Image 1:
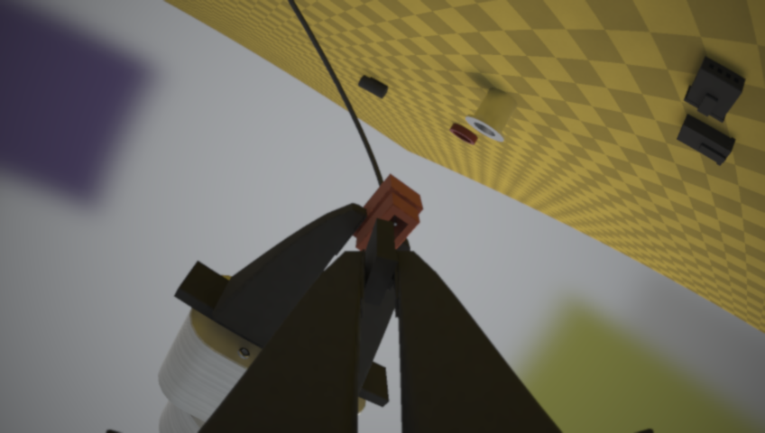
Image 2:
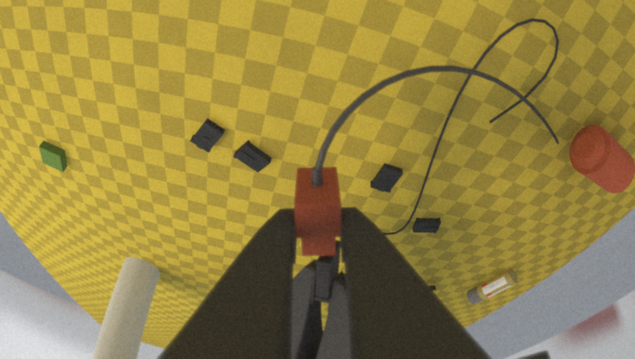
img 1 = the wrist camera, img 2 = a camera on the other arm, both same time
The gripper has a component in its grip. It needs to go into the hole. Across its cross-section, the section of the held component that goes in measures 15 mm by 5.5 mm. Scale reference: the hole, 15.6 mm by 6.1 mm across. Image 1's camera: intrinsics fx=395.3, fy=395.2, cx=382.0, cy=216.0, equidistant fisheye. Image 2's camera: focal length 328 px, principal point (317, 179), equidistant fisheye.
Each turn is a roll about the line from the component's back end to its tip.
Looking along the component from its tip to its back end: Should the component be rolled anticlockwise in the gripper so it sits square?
No
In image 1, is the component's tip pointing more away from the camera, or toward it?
Away
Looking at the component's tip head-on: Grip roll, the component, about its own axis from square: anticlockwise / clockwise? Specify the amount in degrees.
17° anticlockwise
